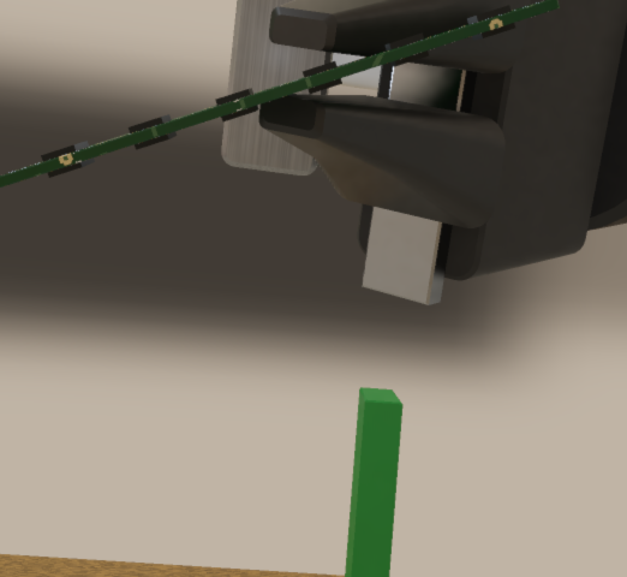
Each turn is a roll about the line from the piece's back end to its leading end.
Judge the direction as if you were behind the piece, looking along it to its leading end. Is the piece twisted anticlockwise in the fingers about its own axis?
no

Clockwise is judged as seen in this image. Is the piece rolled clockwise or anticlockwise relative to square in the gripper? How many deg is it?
26° anticlockwise

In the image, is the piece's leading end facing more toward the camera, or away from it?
toward
